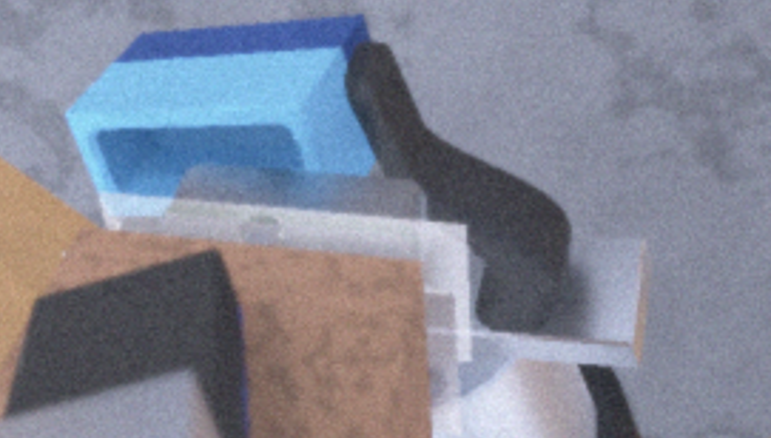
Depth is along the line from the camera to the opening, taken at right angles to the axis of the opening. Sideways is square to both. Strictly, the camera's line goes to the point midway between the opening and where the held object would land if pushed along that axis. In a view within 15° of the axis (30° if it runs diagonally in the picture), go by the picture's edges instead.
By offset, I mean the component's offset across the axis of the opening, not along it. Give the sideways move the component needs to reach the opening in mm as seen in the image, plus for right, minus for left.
-14.6 mm
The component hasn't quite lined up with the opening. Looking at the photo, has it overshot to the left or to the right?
It has overshot to the right.
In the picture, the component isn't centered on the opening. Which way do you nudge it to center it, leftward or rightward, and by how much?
Leftward, 14.6 mm
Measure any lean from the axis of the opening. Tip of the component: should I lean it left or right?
Right.
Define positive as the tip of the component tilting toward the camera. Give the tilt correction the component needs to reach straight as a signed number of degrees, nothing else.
4
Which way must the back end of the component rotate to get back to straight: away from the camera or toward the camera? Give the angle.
Away from the camera, 4°
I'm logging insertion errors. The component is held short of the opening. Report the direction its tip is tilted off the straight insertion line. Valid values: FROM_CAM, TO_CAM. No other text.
FROM_CAM
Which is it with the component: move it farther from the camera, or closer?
Move it farther from the camera, 9.4 mm.
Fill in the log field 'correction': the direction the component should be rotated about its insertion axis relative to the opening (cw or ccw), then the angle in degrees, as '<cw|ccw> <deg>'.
ccw 12
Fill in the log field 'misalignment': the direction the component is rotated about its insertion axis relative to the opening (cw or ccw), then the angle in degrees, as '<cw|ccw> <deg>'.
cw 12
